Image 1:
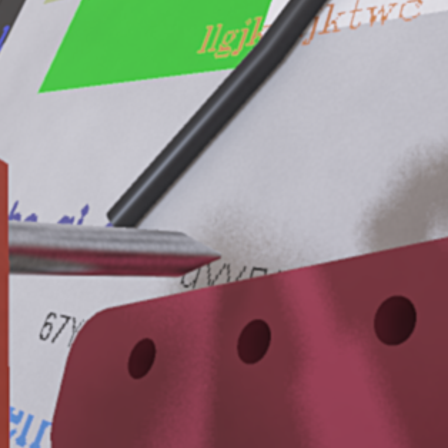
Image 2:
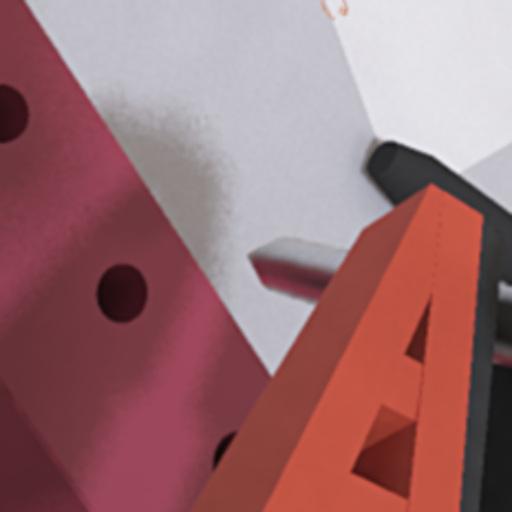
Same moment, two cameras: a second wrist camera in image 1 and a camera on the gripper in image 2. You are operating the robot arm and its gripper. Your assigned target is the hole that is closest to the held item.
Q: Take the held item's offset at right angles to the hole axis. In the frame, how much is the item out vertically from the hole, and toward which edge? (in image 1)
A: 6.2 mm, toward the top edge
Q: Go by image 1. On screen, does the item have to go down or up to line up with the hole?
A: Down
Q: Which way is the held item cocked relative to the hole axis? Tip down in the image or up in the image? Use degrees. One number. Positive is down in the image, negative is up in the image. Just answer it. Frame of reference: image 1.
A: -18.2
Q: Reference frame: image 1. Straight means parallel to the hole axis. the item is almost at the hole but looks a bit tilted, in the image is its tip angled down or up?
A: its tip is angled up.
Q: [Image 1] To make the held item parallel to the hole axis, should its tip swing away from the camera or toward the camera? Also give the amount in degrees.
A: Toward, 12.7°
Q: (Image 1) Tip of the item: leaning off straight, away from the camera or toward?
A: Away
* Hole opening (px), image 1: (253, 341)
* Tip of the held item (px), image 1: (219, 255)
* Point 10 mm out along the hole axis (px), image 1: (195, 308)
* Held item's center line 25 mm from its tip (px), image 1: (48, 249)
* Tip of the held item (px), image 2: (251, 255)
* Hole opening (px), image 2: (122, 293)
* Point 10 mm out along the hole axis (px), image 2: (194, 275)
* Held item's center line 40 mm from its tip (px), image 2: (490, 321)
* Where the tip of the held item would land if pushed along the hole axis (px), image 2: (180, 273)
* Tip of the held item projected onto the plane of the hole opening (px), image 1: (274, 289)
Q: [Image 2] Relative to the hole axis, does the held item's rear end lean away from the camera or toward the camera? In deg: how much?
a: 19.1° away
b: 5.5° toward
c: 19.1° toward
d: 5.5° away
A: c
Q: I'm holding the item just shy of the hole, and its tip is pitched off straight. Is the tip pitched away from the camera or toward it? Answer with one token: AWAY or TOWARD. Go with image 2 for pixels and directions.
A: AWAY
